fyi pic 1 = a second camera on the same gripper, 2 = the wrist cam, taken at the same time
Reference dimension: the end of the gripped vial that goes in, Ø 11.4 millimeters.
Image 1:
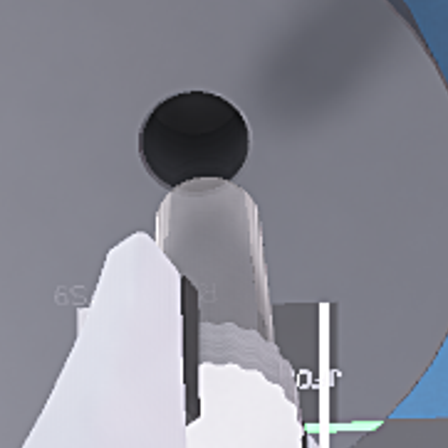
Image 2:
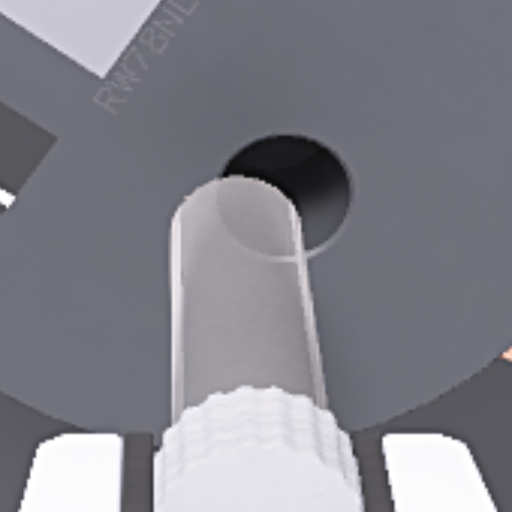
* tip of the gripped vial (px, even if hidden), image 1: (207, 222)
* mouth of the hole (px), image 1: (195, 143)
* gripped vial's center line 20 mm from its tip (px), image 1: (211, 303)
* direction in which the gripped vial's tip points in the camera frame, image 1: [-0.01, -0.24, 0.97]
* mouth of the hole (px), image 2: (283, 199)
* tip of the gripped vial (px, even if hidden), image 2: (235, 231)
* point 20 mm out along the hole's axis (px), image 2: (297, 302)
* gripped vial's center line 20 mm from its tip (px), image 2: (244, 345)
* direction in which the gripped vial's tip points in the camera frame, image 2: [0.00, -0.46, 0.89]
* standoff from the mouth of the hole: 11 mm
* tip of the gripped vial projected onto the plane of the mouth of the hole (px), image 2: (231, 178)
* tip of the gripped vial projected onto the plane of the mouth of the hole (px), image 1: (206, 185)
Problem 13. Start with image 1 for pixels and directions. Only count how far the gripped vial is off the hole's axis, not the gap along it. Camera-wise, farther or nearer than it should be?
Farther
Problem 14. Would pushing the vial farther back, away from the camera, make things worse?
Yes
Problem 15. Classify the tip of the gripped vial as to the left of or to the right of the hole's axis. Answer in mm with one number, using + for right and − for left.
+1
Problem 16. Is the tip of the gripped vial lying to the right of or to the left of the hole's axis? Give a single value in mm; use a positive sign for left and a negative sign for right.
-1
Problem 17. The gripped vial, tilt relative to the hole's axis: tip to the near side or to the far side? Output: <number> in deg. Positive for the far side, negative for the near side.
0
